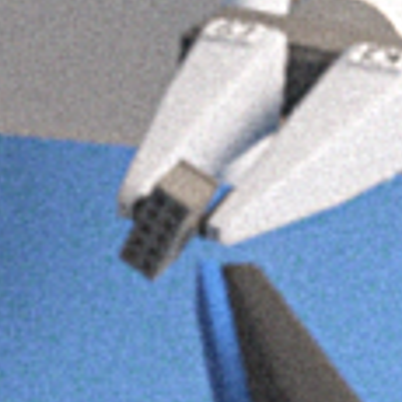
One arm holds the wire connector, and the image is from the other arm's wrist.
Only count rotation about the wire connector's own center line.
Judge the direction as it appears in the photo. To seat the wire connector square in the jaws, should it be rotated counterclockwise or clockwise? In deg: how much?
Counterclockwise, 23°
